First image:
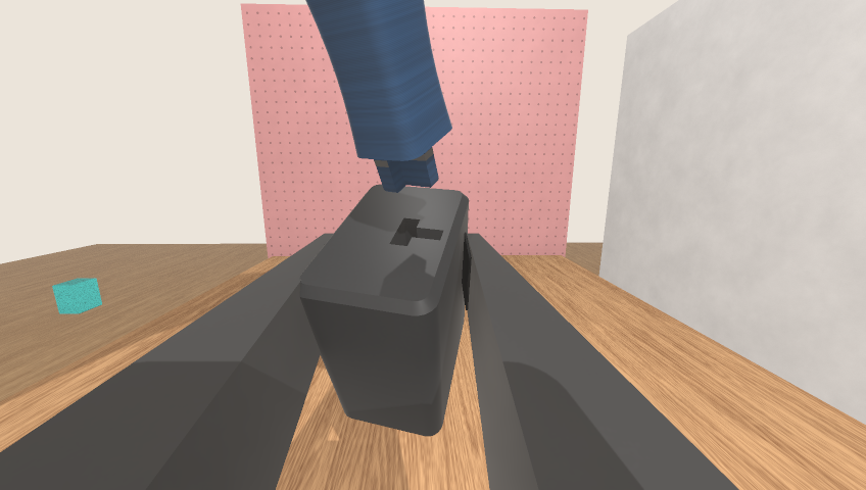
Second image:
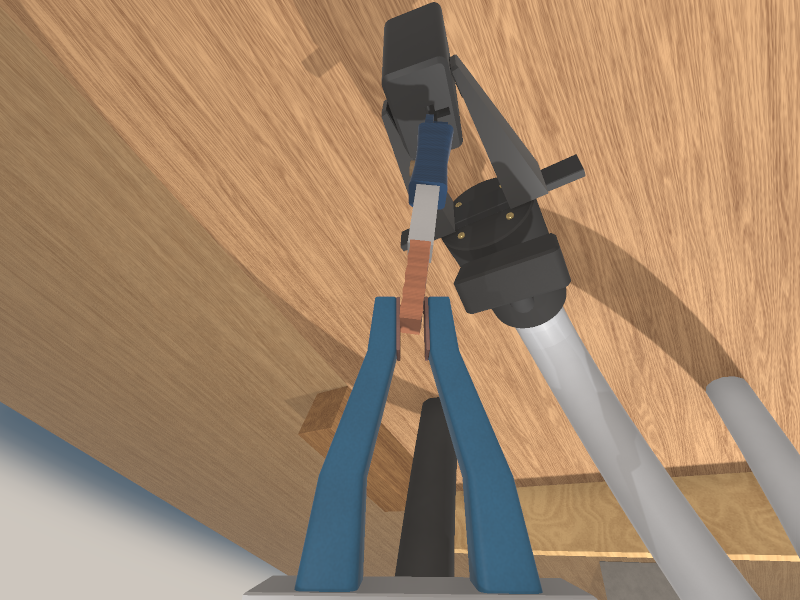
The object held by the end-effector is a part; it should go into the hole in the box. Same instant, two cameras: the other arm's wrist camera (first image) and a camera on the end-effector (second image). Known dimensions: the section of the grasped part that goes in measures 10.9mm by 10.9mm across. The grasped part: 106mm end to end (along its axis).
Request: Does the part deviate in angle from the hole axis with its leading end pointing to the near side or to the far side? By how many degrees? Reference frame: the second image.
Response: 5° to the near side
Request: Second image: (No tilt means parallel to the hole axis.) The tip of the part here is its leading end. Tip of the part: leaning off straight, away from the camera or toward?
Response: Toward
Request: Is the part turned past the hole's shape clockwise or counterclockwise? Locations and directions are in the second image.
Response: clockwise
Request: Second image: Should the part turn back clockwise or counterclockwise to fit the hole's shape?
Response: counterclockwise
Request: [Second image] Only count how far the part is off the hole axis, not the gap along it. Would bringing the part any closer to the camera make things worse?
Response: Yes
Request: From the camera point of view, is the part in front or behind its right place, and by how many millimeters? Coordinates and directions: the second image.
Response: In front, 2.9 mm
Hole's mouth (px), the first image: (419,232)
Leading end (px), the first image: (416,182)
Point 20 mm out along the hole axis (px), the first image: (413,156)
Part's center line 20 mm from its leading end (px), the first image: (392,92)
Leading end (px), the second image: (436,124)
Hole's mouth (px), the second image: (438,114)
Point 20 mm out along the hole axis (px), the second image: (440,138)
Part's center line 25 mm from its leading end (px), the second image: (431,162)
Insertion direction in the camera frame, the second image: [0.00, -0.87, 0.49]
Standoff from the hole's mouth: 12.4 mm
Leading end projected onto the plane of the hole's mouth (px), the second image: (435,109)
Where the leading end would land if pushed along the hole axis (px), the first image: (419,225)
